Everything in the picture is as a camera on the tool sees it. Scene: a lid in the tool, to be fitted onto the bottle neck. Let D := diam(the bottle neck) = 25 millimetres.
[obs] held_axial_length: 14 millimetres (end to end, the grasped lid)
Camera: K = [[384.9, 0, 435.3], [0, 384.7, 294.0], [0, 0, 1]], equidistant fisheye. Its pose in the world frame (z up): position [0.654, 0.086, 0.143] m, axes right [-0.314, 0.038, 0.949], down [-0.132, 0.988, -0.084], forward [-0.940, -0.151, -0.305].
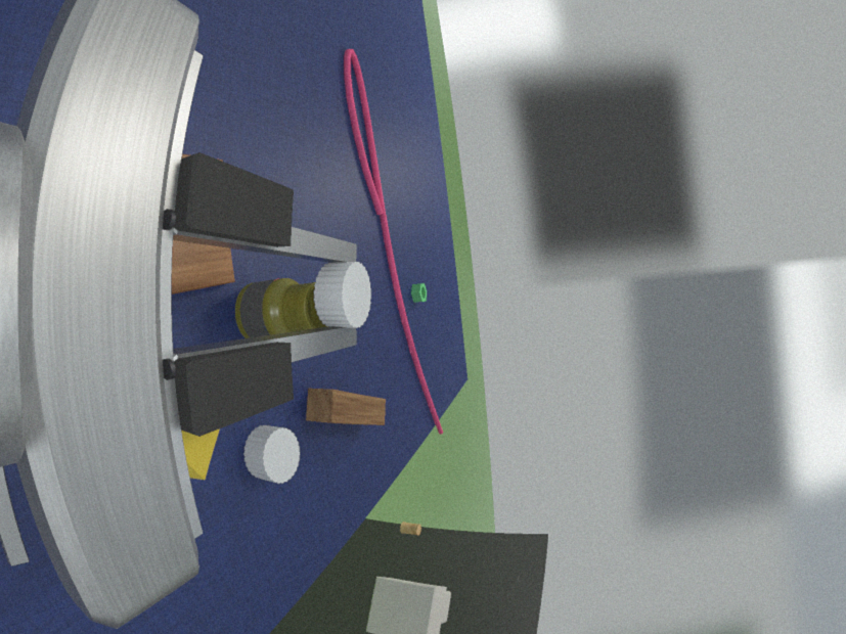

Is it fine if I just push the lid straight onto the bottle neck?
No. Swing the lid's back end 4.9° up in the image and 3.1° toward the camera, pivoting on its leading end. Shift the lid 6 mm down in the image and 1 mm away from the camera. Then push it straight on.
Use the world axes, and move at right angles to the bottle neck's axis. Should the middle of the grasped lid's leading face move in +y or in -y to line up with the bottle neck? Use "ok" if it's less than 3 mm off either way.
+y
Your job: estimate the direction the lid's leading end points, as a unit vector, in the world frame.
[0.07, -0.08, -0.99]
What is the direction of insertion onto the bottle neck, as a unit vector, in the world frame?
[0.00, 0.00, -1.00]
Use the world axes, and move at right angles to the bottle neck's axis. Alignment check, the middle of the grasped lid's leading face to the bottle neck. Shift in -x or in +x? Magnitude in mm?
2 mm -x
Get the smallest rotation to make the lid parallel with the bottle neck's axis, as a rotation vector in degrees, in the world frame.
[4, 4, 0]
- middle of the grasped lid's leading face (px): (331, 294)
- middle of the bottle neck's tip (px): (320, 307)
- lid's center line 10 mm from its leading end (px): (350, 294)
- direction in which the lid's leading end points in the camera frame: [-0.97, 0.00, 0.25]
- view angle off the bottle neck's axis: 54.9°
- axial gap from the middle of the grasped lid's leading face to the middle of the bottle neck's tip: 8 mm
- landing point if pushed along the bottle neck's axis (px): (317, 296)
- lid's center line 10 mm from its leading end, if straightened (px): (349, 292)
